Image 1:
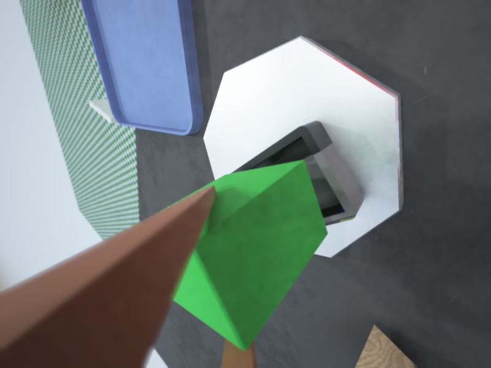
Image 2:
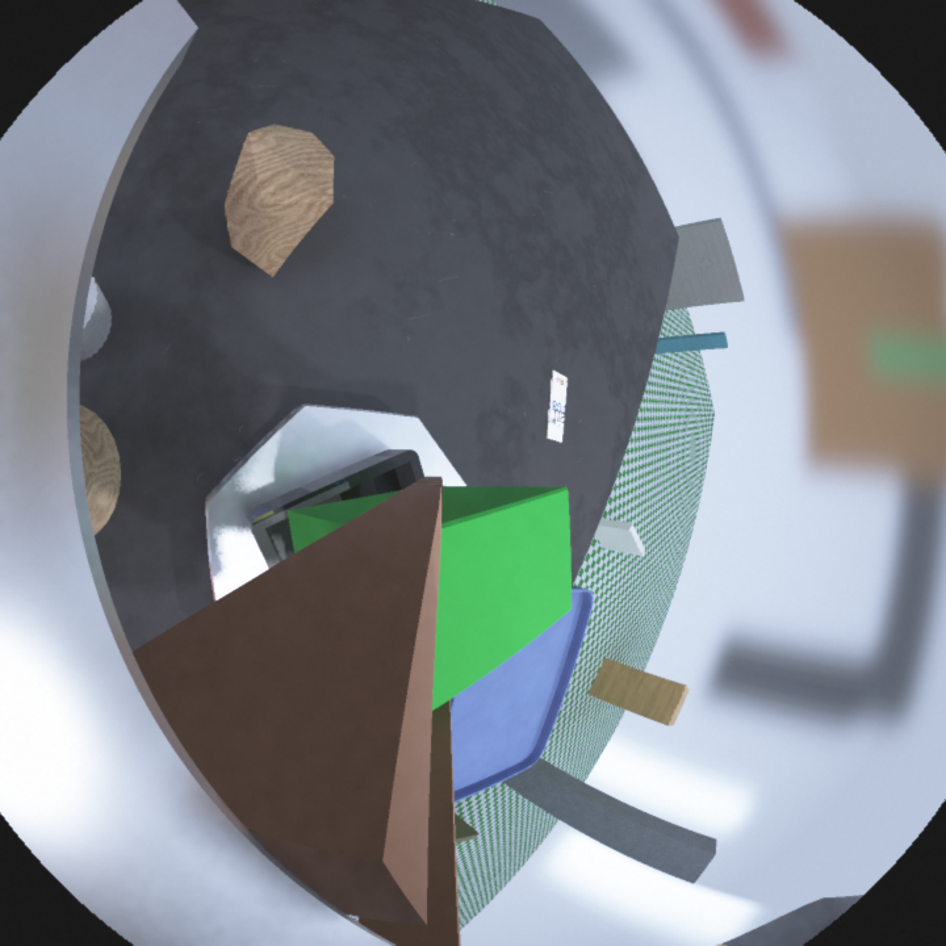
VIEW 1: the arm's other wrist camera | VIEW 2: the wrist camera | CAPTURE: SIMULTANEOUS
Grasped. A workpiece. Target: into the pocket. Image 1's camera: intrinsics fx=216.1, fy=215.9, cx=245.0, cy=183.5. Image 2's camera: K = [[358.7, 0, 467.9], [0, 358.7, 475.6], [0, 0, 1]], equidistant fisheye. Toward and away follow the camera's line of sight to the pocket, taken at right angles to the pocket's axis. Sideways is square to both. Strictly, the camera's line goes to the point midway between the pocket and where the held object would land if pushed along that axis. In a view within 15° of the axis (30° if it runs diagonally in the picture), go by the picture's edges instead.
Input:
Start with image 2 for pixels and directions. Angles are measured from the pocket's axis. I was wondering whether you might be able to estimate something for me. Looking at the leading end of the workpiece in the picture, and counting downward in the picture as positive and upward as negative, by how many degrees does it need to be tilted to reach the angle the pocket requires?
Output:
-6°

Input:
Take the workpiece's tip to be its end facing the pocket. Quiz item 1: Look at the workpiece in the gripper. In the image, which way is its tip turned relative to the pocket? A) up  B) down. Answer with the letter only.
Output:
B

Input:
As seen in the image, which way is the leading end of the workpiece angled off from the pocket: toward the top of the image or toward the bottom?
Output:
bottom

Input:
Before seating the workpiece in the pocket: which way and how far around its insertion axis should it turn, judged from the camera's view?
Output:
counterclockwise 15°
